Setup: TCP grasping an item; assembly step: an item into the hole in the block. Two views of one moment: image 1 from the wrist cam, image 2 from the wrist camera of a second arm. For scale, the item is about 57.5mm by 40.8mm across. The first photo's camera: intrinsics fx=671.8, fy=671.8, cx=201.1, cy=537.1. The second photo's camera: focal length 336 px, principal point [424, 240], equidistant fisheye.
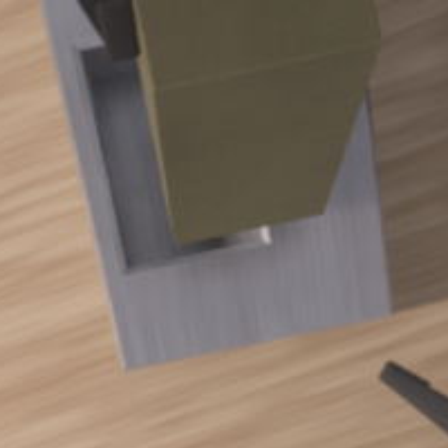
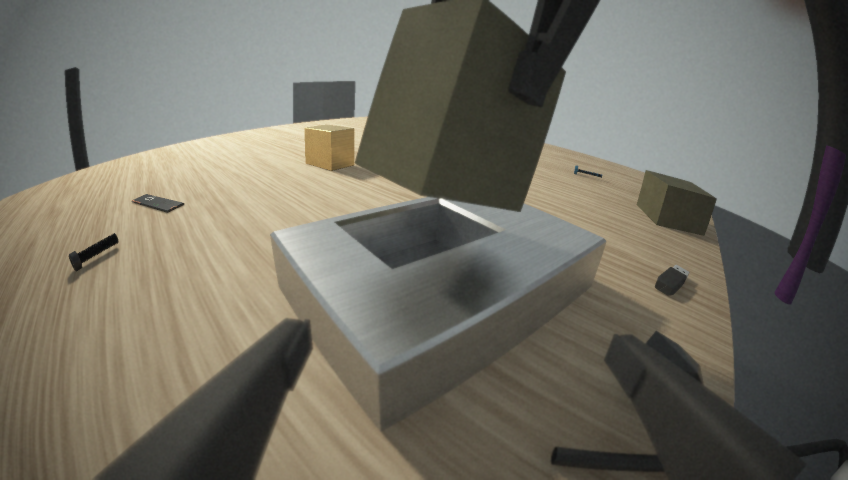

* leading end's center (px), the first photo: [227, 125]
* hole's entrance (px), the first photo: [174, 146]
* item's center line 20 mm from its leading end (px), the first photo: [229, 75]
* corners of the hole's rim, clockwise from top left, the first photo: [78, 47], [227, 14], [262, 238], [126, 267]
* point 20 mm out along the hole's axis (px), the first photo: [173, 127]
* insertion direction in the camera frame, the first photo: [-0.02, -0.29, 0.96]
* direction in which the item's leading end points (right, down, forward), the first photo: [0.02, -0.01, 1.00]
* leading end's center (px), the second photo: [441, 188]
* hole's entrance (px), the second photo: [421, 225]
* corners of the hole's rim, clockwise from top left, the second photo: [339, 222], [439, 199], [500, 229], [393, 265]
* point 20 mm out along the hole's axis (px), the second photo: [424, 183]
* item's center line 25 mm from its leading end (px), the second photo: [461, 127]
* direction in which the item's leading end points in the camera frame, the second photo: [-0.29, 0.92, 0.28]
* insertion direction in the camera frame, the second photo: [-0.07, 0.89, 0.45]
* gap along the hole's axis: 22.7 mm
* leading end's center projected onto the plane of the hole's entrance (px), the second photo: [436, 239]
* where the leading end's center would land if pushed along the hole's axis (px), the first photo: [223, 148]
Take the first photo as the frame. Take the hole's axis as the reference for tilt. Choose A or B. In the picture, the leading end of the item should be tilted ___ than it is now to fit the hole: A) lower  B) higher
B
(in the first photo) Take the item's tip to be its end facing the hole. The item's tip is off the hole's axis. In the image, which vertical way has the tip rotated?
Down
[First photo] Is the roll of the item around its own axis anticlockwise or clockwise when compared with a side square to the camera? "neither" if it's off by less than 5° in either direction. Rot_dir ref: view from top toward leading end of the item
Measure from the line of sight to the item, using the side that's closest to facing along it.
anticlockwise
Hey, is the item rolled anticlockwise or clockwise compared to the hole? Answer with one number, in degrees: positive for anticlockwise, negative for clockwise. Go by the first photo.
0
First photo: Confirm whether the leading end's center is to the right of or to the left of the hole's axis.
right
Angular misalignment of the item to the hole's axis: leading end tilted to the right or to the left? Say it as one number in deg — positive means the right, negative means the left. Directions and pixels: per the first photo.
2
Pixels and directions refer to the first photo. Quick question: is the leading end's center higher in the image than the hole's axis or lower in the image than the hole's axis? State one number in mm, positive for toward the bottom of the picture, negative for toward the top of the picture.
0.3
